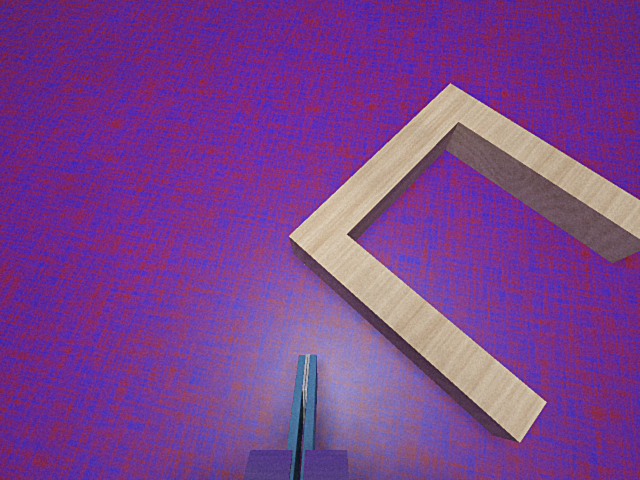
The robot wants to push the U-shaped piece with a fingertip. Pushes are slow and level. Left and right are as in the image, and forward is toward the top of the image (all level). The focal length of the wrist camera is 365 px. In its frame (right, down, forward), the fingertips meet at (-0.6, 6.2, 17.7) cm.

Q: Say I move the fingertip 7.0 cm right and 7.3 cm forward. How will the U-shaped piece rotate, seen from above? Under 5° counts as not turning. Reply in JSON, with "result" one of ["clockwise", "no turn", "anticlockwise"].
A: {"result": "no turn"}
